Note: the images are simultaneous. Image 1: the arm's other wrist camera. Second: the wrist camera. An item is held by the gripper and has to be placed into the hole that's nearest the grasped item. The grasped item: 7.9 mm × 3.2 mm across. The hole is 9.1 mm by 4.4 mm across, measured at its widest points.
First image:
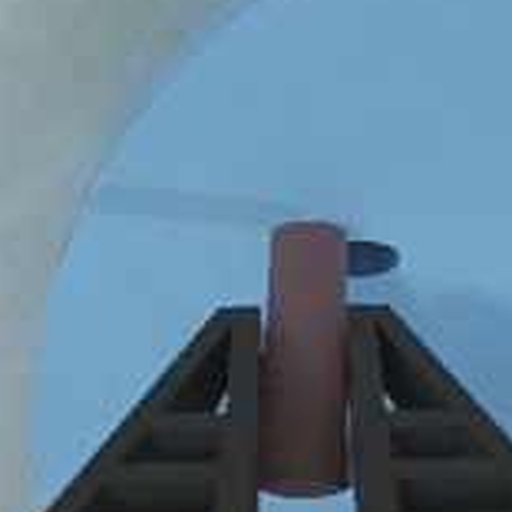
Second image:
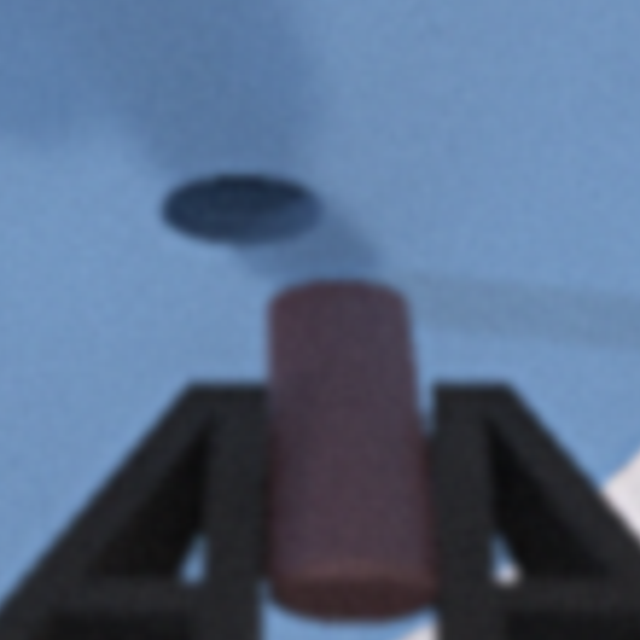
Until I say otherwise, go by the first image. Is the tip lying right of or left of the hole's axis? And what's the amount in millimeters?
Left, 5.1 mm
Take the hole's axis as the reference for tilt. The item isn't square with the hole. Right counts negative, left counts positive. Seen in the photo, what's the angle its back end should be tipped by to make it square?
-1.8°
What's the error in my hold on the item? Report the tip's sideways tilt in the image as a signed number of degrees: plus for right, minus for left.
1.8°
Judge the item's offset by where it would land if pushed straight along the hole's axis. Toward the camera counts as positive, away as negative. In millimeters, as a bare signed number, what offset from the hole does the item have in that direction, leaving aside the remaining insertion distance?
4.8
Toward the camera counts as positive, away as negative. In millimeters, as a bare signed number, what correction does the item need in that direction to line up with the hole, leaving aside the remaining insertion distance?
-4.8
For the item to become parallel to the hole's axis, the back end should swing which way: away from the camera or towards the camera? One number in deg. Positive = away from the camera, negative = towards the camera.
-7.9
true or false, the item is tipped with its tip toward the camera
true
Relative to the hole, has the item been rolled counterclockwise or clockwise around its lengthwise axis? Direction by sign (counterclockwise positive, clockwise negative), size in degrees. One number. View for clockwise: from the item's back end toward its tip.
0.0
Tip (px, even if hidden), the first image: (308, 231)
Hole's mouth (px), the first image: (358, 259)
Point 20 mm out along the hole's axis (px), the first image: (366, 353)
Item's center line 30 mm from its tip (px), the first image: (304, 418)
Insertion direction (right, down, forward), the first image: [0.00, -0.53, 0.85]
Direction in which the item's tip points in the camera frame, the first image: [0.02, -0.64, 0.77]
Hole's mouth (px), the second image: (241, 210)
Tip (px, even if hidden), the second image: (337, 303)
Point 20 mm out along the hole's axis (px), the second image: (230, 385)
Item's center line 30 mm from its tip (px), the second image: (351, 517)
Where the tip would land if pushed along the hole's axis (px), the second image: (337, 284)
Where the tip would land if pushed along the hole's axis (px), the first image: (308, 221)
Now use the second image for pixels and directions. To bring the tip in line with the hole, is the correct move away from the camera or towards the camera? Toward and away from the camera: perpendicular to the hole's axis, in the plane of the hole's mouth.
Towards
